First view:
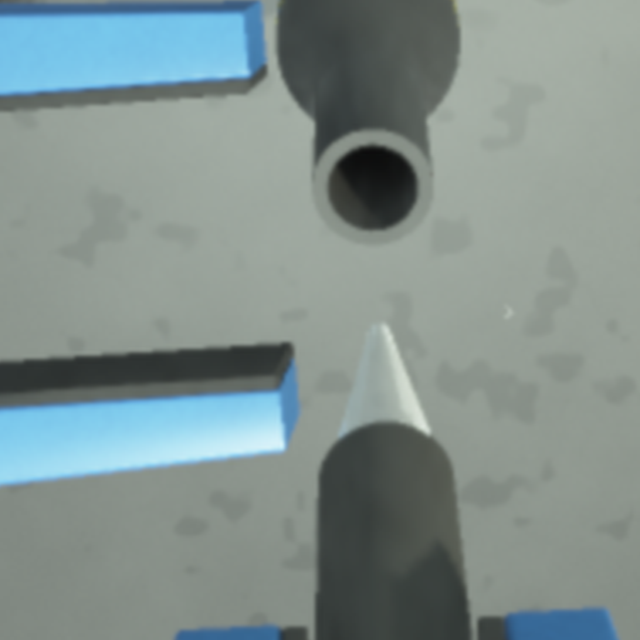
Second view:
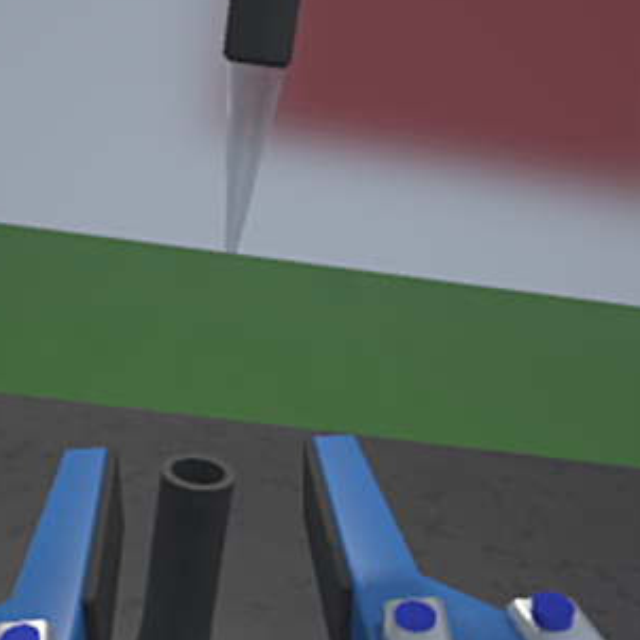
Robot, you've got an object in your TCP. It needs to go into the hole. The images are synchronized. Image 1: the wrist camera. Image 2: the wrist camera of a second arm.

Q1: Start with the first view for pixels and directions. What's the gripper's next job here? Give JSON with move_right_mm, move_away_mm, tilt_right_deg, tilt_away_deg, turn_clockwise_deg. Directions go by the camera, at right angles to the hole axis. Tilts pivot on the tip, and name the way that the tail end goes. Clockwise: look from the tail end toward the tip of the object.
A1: {"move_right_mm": -0.1, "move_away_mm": -0.2, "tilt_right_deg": 0, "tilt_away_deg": 0, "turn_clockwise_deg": 0}
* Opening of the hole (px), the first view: (372, 188)
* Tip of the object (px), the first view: (379, 331)
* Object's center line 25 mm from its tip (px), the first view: (384, 453)
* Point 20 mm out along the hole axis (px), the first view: (375, 255)
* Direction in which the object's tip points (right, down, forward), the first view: [-0.05, -0.36, 0.93]
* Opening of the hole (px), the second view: (198, 471)
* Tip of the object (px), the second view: (230, 254)
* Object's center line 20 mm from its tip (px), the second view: (247, 127)
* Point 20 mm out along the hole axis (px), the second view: (213, 362)
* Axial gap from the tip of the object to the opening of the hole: 38.6 mm
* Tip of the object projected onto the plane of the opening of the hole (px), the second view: (199, 470)
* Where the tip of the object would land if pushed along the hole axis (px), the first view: (374, 189)
